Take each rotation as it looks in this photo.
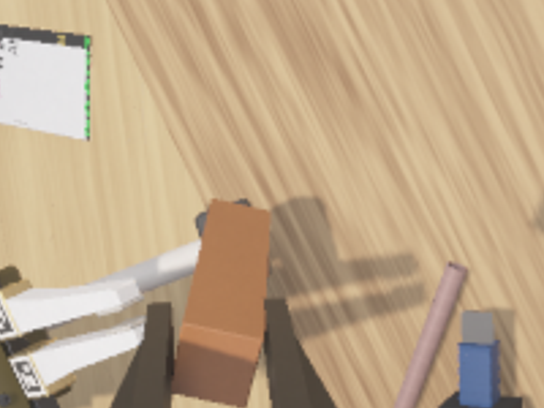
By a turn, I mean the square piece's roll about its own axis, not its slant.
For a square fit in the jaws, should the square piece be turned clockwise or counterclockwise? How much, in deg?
Counterclockwise, 14°
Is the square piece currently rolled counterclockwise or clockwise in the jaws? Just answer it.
Clockwise
